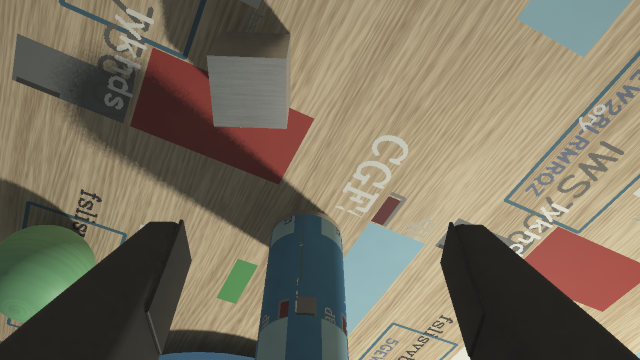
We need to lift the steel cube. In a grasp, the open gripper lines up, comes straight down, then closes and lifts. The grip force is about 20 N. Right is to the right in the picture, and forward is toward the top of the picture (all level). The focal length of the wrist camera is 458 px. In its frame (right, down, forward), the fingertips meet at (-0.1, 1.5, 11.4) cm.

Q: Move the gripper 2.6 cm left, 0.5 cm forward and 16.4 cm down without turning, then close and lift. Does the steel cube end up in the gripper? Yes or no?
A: No
